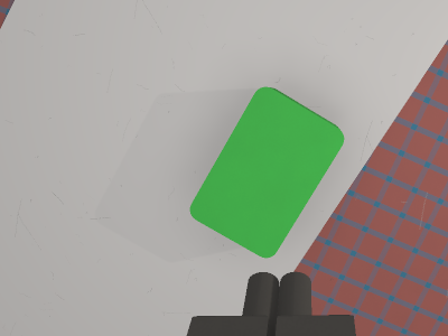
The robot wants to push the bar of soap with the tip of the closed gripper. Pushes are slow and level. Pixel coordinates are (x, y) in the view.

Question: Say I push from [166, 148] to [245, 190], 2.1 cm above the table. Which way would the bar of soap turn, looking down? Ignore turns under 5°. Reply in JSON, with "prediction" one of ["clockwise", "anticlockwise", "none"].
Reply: {"prediction": "anticlockwise"}

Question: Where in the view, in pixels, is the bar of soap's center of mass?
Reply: [268, 170]

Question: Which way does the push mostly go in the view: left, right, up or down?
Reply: right
